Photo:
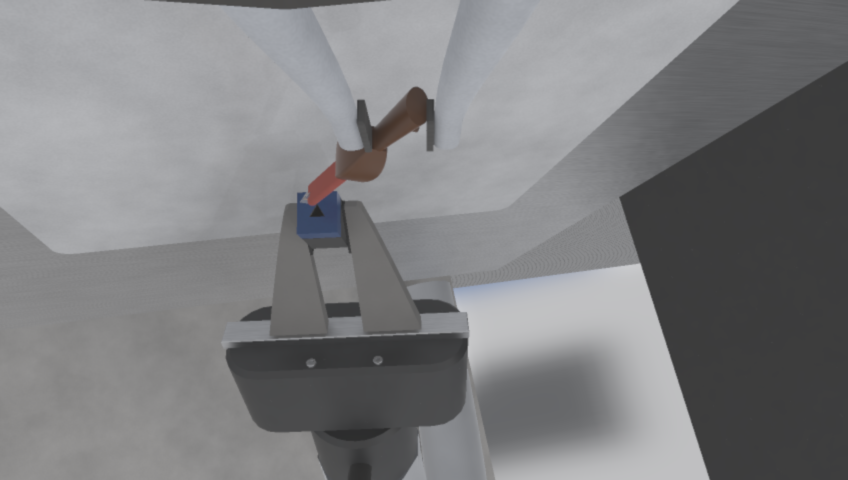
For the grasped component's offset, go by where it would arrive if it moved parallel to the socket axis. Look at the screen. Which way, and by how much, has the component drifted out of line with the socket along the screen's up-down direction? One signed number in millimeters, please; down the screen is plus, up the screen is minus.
-4 mm
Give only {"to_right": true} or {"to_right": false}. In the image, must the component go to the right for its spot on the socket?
{"to_right": true}
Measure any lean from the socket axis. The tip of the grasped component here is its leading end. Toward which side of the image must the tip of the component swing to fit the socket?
Right
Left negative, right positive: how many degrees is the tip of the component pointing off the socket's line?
-29°
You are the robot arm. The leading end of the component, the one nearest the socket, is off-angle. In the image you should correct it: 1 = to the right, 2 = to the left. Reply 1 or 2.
1
